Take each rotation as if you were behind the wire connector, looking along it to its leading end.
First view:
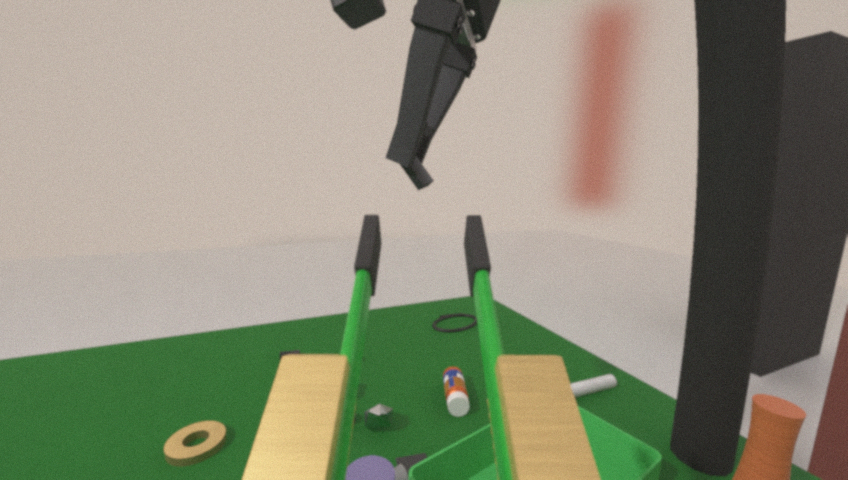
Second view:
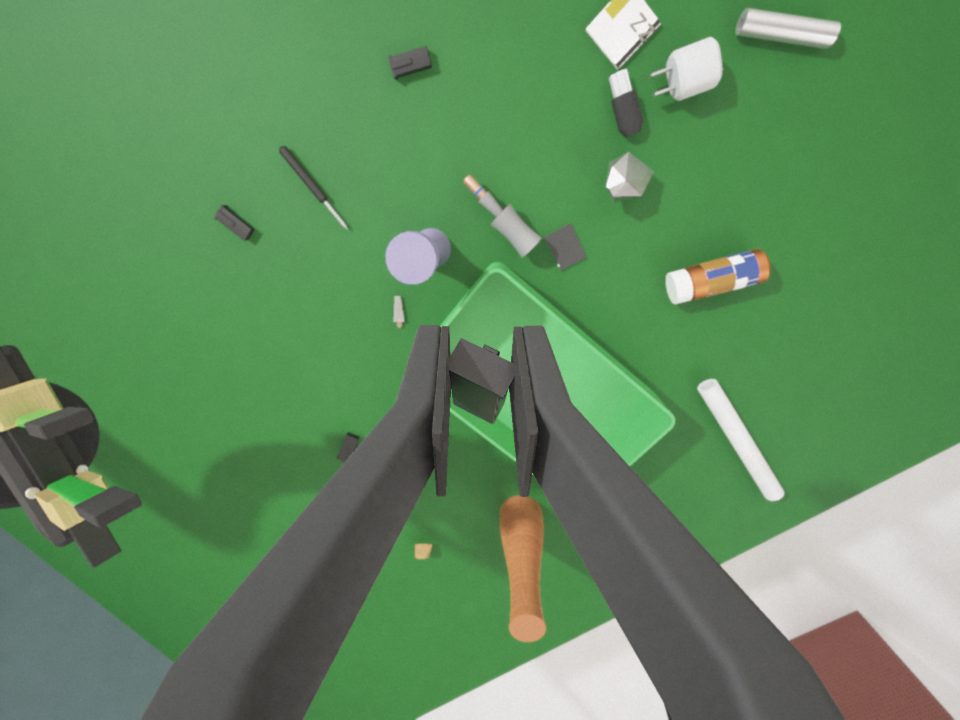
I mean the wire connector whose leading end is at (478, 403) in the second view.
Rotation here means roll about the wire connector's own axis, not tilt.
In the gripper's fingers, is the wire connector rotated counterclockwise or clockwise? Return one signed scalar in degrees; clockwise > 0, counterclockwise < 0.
28
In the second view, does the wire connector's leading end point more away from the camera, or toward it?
Away
